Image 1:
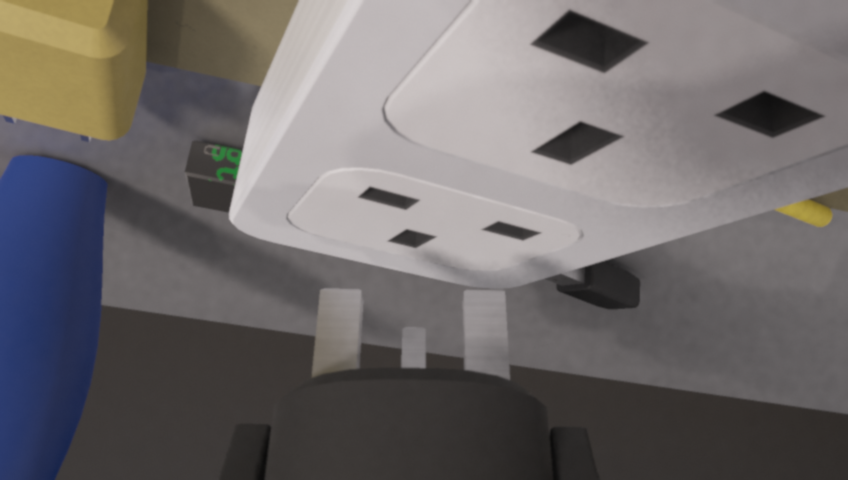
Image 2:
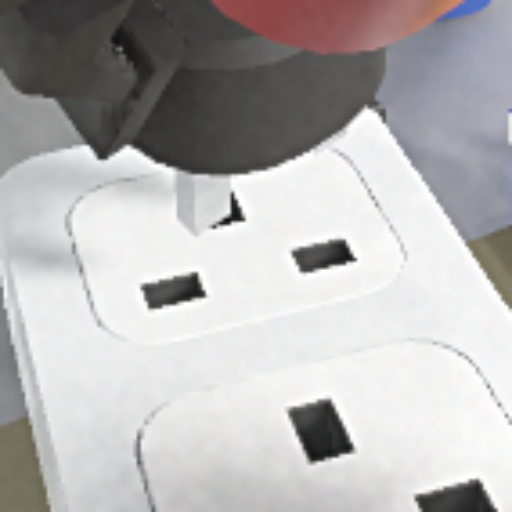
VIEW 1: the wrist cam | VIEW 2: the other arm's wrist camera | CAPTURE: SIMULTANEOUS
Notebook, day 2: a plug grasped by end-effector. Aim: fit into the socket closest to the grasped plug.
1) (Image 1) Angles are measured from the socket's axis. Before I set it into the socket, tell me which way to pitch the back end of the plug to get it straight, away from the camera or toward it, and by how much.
Away from the camera by 13°

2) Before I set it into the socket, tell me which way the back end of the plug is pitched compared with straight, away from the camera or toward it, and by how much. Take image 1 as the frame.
Toward the camera by 13°

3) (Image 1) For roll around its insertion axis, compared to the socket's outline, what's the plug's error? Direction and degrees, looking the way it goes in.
Counterclockwise 25°

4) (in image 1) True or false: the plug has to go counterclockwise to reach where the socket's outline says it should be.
False.

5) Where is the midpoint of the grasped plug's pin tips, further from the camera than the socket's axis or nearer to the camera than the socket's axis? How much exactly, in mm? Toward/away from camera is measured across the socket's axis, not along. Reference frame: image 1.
further, 1.3 mm

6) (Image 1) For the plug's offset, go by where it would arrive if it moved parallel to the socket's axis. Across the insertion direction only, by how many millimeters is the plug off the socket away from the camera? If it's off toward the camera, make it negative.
+1.3 mm
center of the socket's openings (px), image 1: (428, 229)
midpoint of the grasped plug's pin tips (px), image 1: (413, 317)
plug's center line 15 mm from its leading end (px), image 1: (412, 406)
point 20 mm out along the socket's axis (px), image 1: (413, 344)
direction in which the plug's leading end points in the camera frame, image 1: [0.01, -0.86, 0.50]
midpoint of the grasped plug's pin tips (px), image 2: (221, 139)
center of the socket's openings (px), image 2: (231, 234)
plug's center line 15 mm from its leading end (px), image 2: (219, 64)
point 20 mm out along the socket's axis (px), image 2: (221, 117)
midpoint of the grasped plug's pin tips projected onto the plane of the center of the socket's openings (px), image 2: (228, 229)
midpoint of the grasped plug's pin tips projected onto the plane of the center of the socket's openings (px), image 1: (424, 231)
